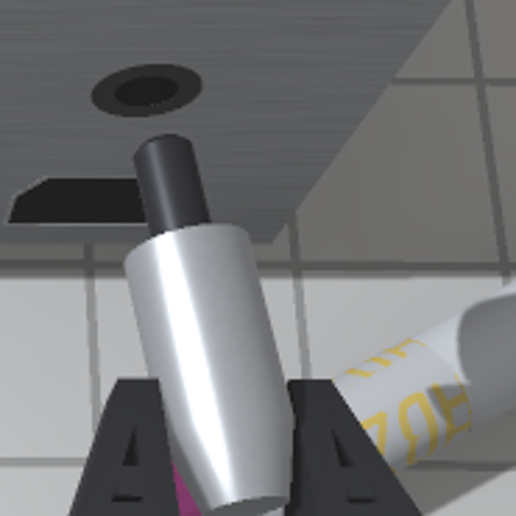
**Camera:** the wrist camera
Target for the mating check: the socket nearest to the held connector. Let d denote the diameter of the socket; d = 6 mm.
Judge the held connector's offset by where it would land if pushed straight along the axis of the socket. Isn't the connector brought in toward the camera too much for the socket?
Yes
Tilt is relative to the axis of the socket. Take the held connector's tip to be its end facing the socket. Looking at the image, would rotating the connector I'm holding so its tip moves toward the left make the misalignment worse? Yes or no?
Yes
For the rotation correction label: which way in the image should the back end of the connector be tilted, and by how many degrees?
Left, 8°
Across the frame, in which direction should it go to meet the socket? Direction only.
left
